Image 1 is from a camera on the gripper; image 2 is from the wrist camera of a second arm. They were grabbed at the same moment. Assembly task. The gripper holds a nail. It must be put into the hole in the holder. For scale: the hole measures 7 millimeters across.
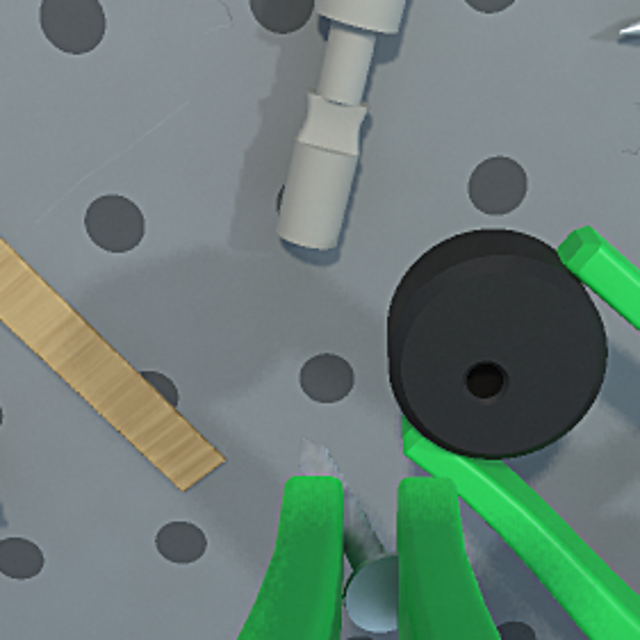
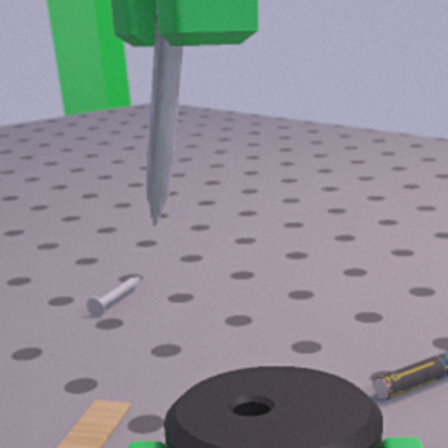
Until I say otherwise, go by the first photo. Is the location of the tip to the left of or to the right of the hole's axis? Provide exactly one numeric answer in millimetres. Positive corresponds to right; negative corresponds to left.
-32.1

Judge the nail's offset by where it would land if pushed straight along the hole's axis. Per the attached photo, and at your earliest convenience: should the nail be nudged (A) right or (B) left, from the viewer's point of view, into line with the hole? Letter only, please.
A

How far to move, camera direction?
4.1 mm away from the camera.

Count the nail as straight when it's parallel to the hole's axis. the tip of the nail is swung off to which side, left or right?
left

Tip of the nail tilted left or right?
Left
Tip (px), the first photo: [303, 438]
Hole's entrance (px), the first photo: [485, 383]
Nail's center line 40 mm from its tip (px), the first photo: [371, 564]
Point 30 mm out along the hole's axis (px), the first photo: [502, 455]
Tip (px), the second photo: [155, 224]
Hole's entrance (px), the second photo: [251, 405]
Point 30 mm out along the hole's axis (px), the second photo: [246, 245]
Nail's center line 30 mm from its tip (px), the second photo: [167, 67]
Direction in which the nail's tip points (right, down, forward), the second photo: [-0.16, 0.76, 0.62]
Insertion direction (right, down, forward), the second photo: [0.02, 0.89, 0.45]
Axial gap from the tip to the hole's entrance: 28.0 mm
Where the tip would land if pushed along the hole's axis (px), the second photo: [166, 353]
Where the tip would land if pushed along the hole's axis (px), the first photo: [311, 373]

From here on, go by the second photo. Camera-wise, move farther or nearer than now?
Nearer
